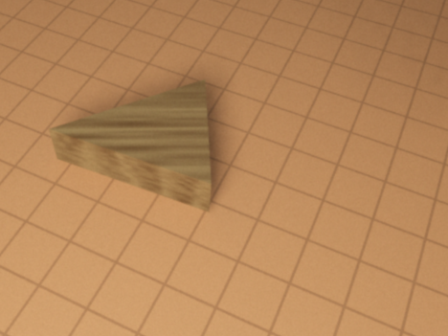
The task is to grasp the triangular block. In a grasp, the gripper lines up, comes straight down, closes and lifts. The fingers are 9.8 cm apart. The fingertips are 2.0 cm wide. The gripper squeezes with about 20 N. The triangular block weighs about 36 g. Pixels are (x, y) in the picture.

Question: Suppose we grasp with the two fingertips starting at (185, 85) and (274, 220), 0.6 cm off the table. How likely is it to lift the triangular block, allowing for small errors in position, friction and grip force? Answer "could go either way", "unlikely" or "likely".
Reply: could go either way
